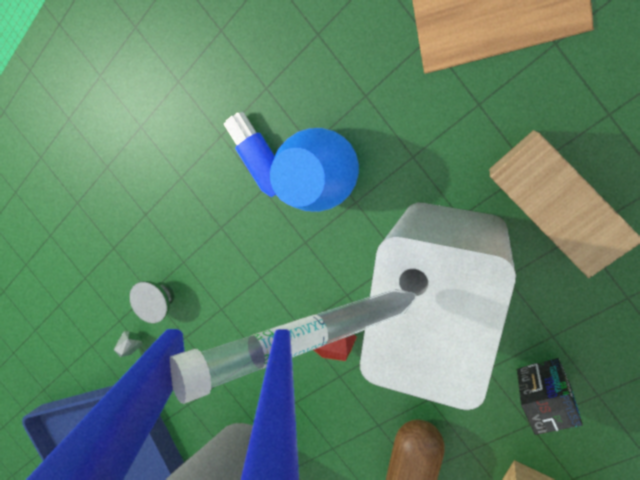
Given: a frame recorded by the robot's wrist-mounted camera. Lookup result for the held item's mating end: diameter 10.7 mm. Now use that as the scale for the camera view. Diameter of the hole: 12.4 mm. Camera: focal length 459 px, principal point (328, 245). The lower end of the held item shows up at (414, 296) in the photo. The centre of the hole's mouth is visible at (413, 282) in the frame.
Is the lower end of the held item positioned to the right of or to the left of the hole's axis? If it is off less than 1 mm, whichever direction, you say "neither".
right

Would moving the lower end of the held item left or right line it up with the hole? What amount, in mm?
left, 2.3 mm

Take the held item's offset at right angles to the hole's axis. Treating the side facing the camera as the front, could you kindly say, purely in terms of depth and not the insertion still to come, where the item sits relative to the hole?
Behind it

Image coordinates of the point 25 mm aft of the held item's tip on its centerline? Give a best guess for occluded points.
(368, 312)

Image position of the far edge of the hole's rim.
(408, 295)

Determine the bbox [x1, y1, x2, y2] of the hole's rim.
[398, 268, 428, 296]

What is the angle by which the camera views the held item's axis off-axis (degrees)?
46 degrees

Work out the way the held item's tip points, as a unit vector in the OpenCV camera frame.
[0.79, -0.17, 0.59]

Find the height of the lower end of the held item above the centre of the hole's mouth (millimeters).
7.0 mm

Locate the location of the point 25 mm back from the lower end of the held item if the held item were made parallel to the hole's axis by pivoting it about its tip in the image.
(404, 322)

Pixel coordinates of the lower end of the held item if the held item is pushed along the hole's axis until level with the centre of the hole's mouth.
(416, 290)
